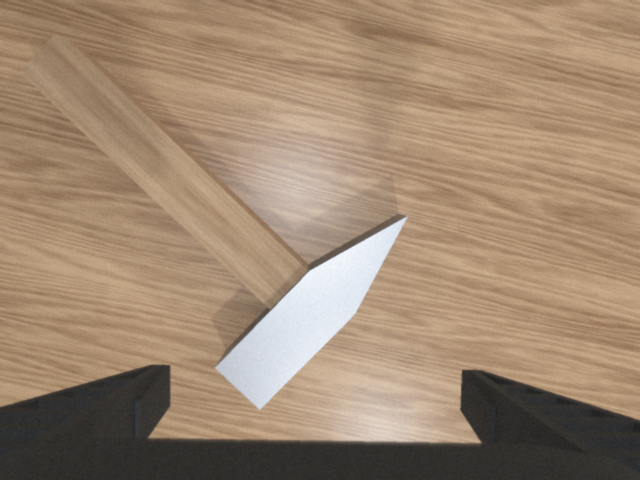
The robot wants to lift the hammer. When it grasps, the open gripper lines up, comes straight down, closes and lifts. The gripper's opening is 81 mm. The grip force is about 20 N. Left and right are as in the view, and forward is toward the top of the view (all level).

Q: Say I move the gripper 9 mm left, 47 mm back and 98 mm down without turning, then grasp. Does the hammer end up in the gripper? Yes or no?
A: No

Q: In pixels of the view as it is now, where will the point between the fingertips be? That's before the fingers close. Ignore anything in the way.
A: (298, 407)
